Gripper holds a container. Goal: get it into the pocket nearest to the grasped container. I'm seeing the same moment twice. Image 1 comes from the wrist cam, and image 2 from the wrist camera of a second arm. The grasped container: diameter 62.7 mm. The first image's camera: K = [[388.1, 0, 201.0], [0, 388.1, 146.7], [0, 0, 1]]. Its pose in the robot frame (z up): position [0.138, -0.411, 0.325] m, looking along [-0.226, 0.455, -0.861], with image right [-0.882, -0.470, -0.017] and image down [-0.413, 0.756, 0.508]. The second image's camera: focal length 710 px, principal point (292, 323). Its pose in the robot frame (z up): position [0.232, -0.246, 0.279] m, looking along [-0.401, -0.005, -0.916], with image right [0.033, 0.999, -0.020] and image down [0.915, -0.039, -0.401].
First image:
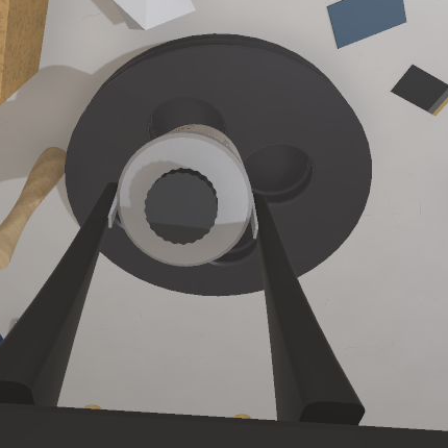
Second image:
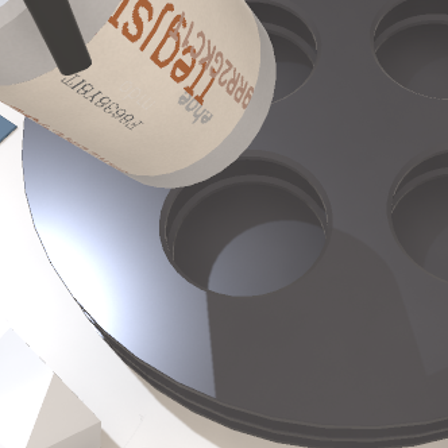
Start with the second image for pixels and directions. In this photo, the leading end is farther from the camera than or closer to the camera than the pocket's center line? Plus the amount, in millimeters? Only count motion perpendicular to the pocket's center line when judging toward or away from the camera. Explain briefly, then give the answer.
The second image: leading end at (185, 93), pocket at (245, 220)
The first image: leading end at (195, 170), pocket at (186, 134)
Let g be the gap along the axis, d the offset away from the second image's camera, and s the offset to the right in the second image
s ≈ -12.4 mm
In the second image it looks 41.4 mm out along the axis: 0.53 g + 0.84 d + 0.03 s = 41.4
In the first image it looks 8.6 mm across the axis (right is positive): 0.98 d - 0.22 s = 8.6
Solving: g = 69.3 mm, d = 6.0 mm
=> 6.0 mm farther
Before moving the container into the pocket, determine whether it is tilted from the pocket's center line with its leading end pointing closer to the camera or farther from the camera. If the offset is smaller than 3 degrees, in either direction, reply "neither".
Farther
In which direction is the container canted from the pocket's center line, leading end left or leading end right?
Right
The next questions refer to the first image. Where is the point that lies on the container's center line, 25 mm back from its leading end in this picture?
(193, 176)
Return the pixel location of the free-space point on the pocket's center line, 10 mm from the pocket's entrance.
(186, 139)
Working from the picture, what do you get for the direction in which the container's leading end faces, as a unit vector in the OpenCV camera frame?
[0.05, -0.10, 0.99]
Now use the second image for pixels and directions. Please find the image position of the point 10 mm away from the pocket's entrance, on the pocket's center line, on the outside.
(243, 206)
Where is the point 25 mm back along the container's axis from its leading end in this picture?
(141, 53)
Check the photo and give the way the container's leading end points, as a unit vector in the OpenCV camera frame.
[0.36, 0.15, 0.92]
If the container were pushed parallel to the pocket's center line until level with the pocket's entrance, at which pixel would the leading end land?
(212, 213)
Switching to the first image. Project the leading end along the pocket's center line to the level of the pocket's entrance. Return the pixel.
(198, 123)
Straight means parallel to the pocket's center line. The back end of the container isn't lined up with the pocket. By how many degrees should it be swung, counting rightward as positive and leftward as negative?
+4°
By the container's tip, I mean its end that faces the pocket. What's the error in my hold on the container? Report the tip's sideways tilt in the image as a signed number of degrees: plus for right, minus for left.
4°
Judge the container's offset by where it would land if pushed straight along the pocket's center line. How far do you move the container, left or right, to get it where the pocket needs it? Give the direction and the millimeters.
8.9 mm left
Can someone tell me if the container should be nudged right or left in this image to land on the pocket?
It should be nudged left.
